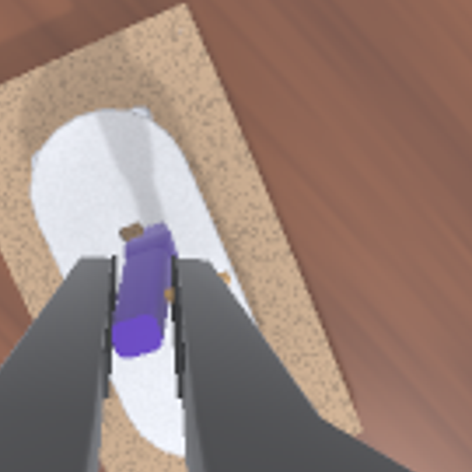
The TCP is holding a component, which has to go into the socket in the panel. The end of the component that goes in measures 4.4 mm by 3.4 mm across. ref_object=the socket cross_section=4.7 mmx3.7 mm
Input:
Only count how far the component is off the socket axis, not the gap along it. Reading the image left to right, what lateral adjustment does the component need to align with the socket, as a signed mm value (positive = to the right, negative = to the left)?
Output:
-4.6 mm
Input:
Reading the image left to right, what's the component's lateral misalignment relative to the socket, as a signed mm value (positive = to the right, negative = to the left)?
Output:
+4.6 mm
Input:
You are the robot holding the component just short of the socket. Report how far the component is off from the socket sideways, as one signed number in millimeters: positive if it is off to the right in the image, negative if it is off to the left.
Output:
+4.6 mm
